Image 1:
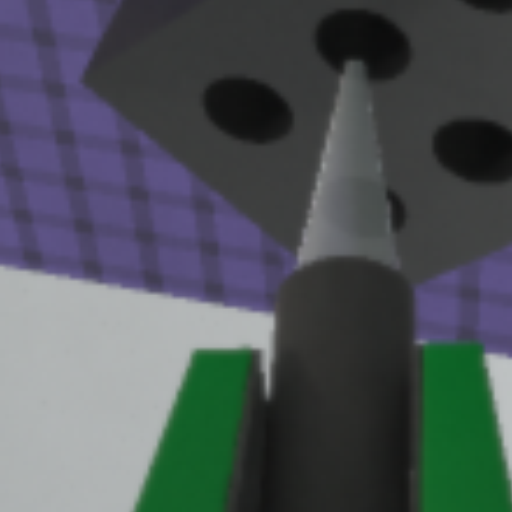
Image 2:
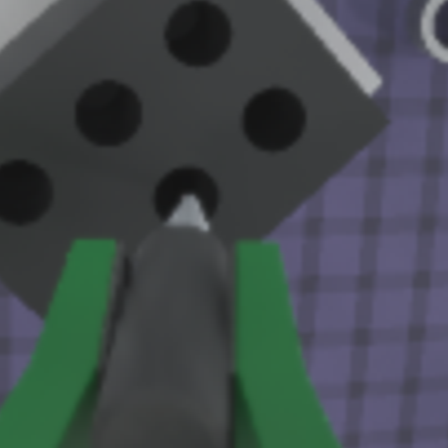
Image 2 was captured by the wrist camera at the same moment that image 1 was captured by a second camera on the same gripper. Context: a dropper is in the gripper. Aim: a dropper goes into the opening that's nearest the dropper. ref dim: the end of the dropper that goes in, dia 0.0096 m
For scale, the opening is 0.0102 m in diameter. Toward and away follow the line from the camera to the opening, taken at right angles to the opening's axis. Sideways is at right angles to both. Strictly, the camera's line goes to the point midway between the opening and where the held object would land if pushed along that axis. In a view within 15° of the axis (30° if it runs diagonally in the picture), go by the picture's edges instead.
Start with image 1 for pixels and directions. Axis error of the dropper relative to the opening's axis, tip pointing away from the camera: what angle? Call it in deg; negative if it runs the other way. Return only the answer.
+4

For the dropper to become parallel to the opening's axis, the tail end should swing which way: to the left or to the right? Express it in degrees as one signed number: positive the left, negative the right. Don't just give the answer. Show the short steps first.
Tip at (355, 67)
30 mm back along its center line: (345, 310)
If it were straight, that would be at (272, 308)
The difference has a component of 69.7 px to the right
At about 11.6 px/mm, that's 69.7 / 11.6 = 6.0 mm
Its tail end leans asin(6.0 / 30) = 12° that way, so its tip points to the left
So: +12

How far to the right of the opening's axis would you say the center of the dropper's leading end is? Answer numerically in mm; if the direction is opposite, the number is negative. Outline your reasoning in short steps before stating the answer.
Tip at (355, 67), opening at (362, 46)
Gap along the axis ≈ 2.8 mm
Pushed straight in, it lands at (361, 47)
Its miss has a component of 0.3 px to the left
Scale that way ≈ 9.85 px/mm
Offset = 0.3 / 9.85 = 0.0 mm
So: 0.0
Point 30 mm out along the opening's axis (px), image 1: (282, 280)
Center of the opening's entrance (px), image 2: (186, 198)
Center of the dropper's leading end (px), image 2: (190, 201)
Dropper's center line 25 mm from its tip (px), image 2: (183, 257)
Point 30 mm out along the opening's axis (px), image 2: (227, 262)
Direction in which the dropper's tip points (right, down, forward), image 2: [0.00, -0.09, 1.00]
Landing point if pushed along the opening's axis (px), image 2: (187, 196)
